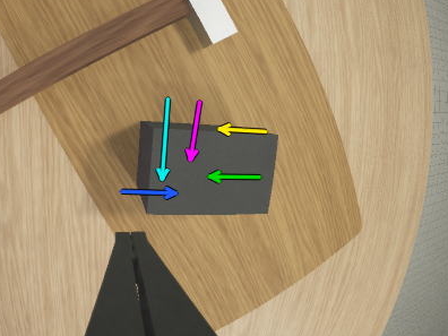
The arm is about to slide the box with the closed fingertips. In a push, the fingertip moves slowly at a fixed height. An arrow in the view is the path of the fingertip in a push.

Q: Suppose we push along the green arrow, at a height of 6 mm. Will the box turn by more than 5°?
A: Yes.
